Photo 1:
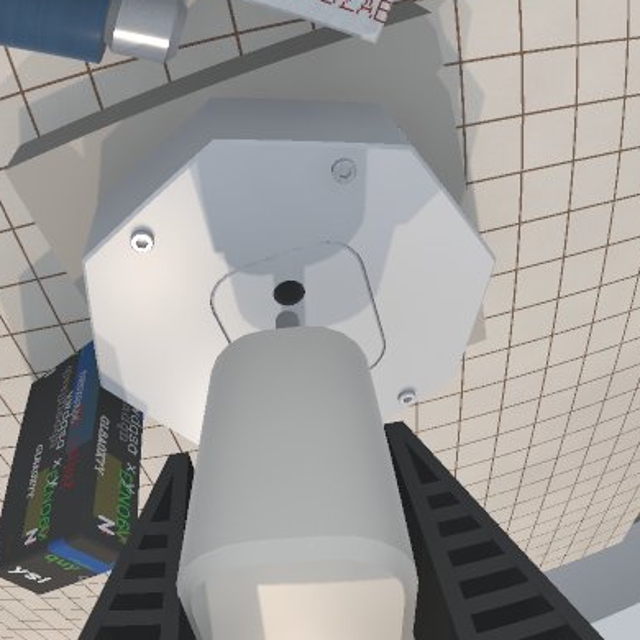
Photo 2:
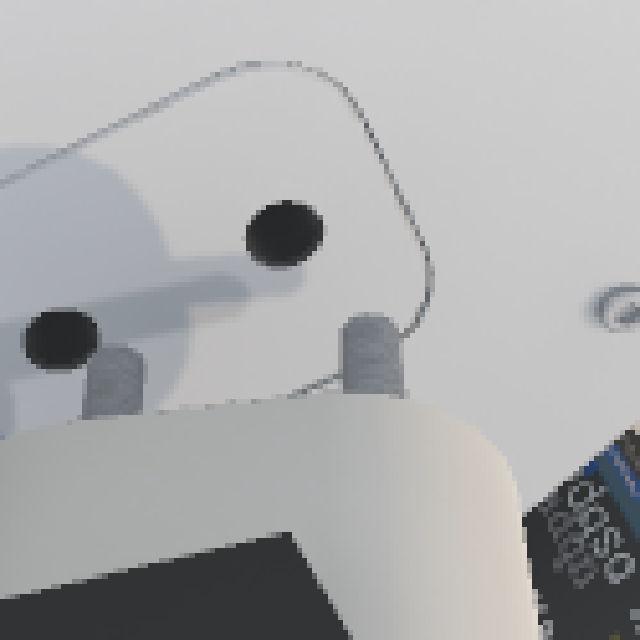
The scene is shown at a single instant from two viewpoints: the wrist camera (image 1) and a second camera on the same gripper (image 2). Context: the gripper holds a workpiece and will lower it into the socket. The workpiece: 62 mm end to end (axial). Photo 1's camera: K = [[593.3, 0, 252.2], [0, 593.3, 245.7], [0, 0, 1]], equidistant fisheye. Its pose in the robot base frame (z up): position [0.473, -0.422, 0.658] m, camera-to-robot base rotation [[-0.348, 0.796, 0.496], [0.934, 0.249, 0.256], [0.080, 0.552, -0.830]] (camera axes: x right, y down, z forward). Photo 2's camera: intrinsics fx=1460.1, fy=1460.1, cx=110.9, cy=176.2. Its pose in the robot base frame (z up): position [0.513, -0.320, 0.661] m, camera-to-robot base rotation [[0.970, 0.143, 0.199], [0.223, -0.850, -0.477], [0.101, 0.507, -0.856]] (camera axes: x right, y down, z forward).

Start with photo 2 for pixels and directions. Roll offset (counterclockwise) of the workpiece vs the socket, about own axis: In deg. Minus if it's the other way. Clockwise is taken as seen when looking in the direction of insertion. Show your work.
Across its leading end, its midline runs from [91, 363] to [398, 327]
Matched to the socket, that would run from [102, 385] to [390, 303]
So it's rolled about 12° clockwise
Final answer: -12
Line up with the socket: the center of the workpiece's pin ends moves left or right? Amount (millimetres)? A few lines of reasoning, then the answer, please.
Leading end at [241, 345], socket at [171, 288]
Gap along the axis ≈ 4.9 mm
Pushed straight in, it lands at [230, 307]
Its miss has a component of 51.9 px right
Scale that way ≈ 13.05 px/mm
Offset = 51.9 / 13.05 = 4.0 mm
Final answer: left, 4.0 mm
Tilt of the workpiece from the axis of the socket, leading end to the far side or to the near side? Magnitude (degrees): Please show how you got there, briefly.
If it were straight, the workpiece would be seen about 39° from end-on
It's seen about 45° from end-on
Its back end leans 45 - 39 = 6° to the far side, so its leading end points to the near side
Final answer: near side, 6°
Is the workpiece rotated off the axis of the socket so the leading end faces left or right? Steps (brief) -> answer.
Leading end at [241, 345]
10 mm back along its center line: [238, 448]
If it were straight, that would be at [267, 434]
The difference has a component of 31.8 px left
At about 14.58 px/mm, that's 31.8 / 14.58 = 2.2 mm
Its back end leans asin(2.2 / 10) = 13° that way, so its leading end points right
Final answer: right
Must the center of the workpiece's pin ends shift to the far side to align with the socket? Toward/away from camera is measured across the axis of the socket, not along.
no
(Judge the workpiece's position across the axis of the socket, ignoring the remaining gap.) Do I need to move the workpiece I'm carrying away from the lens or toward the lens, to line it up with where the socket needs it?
I need to move it toward the lens.
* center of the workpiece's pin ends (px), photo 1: [292, 361]
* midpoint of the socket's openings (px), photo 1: [303, 327]
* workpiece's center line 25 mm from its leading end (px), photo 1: [296, 444]
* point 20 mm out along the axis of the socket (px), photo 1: [319, 403]
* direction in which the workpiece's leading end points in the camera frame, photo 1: [0.03, -0.37, 0.93]
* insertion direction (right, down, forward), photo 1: [-0.08, -0.55, 0.83]
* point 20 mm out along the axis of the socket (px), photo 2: [213, 466]
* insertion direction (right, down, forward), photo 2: [-0.10, -0.51, 0.86]
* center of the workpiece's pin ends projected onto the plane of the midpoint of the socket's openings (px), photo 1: [289, 344]
